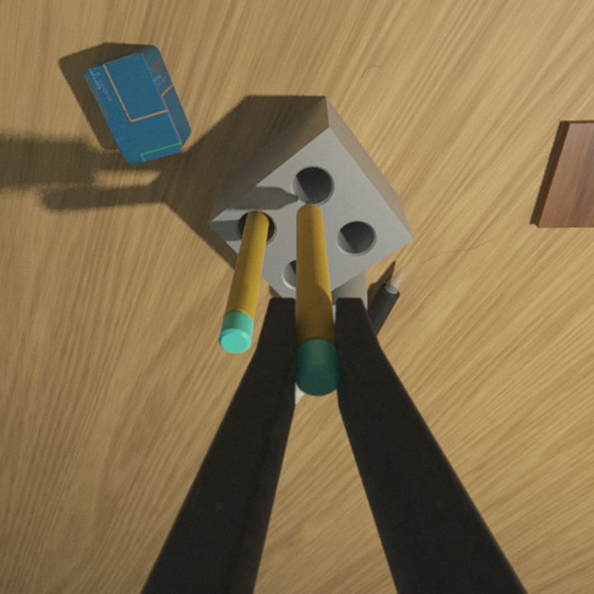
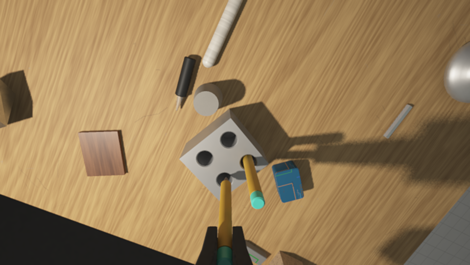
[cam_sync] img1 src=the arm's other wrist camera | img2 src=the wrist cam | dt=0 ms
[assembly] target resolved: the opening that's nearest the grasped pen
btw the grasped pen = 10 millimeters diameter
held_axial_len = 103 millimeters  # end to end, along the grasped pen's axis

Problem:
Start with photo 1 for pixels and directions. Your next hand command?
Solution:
Tilt the grasped pen's tail end 3° further from the camera, pivoting on its leading end. Shift the grasped pen 5 mm nearer to the camera. Then slide it straight in.
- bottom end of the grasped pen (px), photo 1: (308, 201)
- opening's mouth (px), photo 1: (312, 186)
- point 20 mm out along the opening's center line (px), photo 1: (312, 209)
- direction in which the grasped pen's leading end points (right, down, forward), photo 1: [0.00, -0.56, 0.83]
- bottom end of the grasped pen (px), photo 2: (226, 177)
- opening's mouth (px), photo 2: (224, 180)
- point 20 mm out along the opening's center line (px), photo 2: (224, 190)
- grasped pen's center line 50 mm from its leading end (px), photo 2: (225, 208)
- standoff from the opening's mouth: 3 mm
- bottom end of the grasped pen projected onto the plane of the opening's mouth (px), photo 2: (226, 175)
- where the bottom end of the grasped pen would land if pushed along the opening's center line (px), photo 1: (308, 198)
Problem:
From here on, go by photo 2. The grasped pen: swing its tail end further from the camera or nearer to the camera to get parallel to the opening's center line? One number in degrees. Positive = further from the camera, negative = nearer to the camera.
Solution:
-3
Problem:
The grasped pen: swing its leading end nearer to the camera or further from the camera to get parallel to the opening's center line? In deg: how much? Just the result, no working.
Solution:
further, 3°
